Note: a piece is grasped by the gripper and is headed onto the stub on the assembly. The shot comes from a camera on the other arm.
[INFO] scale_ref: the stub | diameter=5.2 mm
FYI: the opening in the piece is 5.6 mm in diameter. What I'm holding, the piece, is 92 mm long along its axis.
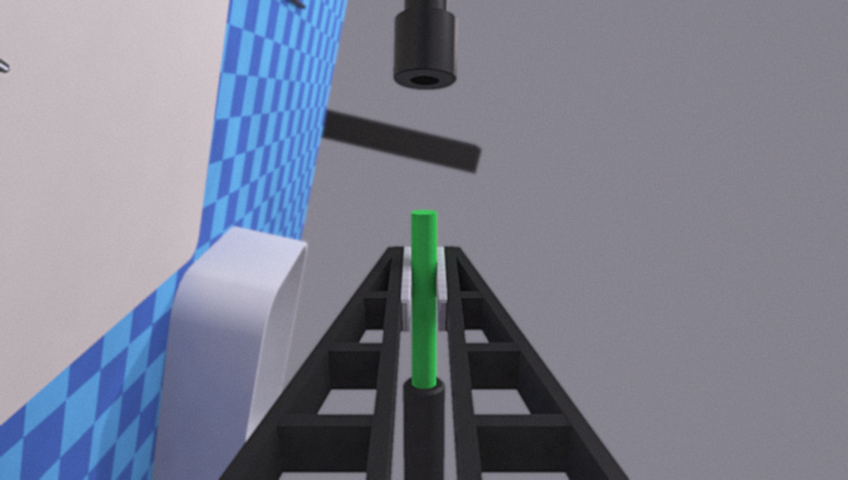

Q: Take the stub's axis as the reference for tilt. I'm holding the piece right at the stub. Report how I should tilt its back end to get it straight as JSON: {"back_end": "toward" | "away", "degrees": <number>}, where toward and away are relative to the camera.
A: {"back_end": "toward", "degrees": 17}
